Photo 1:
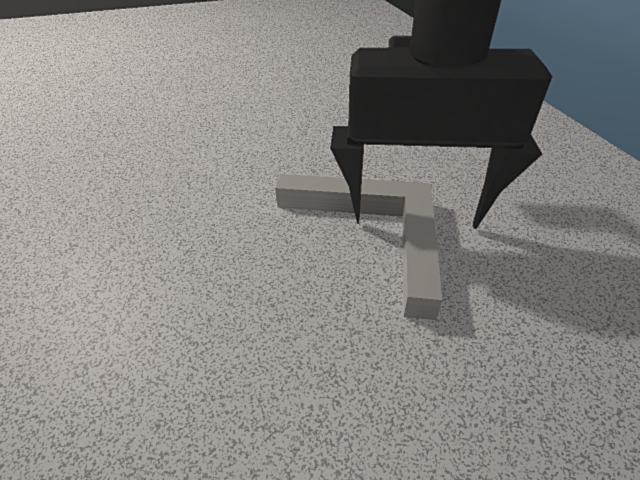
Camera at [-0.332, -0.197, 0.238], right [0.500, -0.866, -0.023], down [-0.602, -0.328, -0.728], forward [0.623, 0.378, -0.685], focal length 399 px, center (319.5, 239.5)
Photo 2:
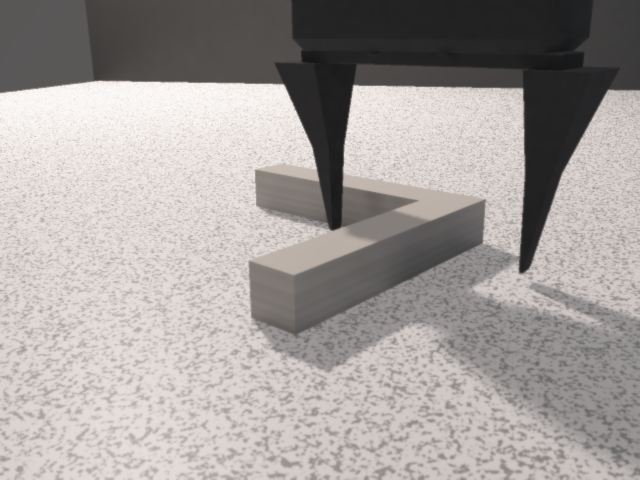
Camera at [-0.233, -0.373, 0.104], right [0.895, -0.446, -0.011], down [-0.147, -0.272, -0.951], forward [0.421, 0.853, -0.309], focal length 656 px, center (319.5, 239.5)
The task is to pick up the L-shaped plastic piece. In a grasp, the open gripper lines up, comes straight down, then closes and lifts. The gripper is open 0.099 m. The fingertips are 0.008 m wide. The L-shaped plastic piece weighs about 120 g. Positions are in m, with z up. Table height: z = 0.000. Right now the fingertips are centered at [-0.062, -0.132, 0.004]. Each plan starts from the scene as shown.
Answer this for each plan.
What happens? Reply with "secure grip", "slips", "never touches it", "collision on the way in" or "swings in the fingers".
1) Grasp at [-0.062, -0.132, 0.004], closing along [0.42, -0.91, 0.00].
secure grip
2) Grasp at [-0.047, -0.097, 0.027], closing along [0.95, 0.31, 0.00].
never touches it
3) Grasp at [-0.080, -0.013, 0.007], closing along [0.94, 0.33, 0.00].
secure grip
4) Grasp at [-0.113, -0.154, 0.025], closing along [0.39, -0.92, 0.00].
never touches it
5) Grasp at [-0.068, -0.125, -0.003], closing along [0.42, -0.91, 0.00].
collision on the way in
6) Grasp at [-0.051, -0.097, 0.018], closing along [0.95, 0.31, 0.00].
secure grip
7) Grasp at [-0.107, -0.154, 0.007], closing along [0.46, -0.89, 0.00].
secure grip
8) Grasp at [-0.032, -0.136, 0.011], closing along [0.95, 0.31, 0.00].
collision on the way in
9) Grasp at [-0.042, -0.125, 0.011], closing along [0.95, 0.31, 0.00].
collision on the way in
